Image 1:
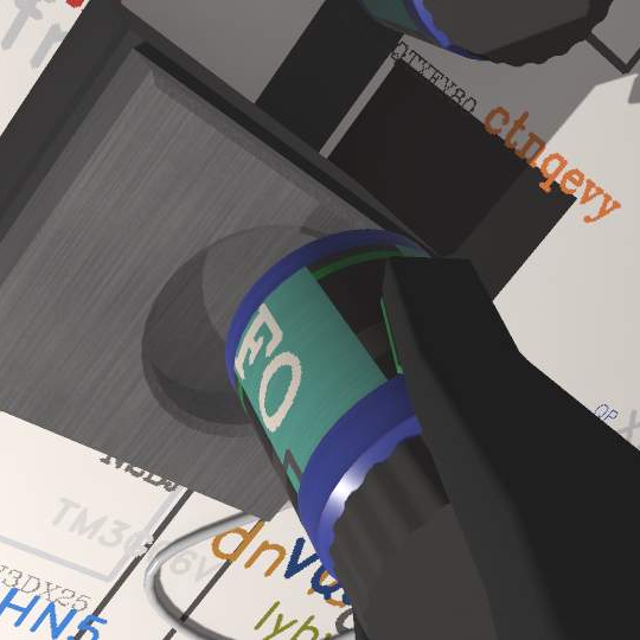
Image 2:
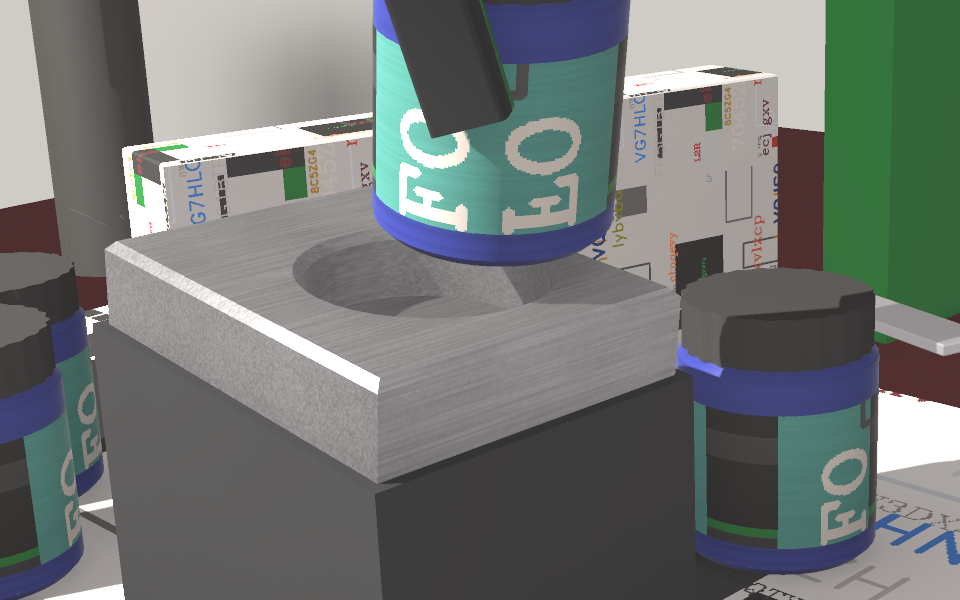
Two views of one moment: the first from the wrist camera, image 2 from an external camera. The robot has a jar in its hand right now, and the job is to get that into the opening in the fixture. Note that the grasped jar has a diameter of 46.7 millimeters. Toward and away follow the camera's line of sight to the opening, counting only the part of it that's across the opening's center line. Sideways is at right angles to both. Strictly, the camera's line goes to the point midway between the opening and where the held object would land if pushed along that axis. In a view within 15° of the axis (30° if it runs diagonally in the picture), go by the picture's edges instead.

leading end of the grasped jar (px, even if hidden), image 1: [331, 324]
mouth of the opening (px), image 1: [262, 337]
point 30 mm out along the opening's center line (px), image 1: [314, 421]
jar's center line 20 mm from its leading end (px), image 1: [375, 388]
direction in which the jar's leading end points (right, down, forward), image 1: [-0.31, -0.57, 0.76]
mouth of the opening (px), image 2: [426, 268]
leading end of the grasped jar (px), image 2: [492, 217]
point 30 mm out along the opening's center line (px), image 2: [428, 118]
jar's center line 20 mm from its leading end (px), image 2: [496, 121]
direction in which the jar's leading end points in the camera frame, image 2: [-0.03, 0.89, 0.46]
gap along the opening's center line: 9 mm
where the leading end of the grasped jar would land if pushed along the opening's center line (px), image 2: [491, 262]
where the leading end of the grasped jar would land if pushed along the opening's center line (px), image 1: [314, 302]
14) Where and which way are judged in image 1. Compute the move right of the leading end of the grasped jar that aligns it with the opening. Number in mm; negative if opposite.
-13
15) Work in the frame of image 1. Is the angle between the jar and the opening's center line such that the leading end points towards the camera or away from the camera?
towards
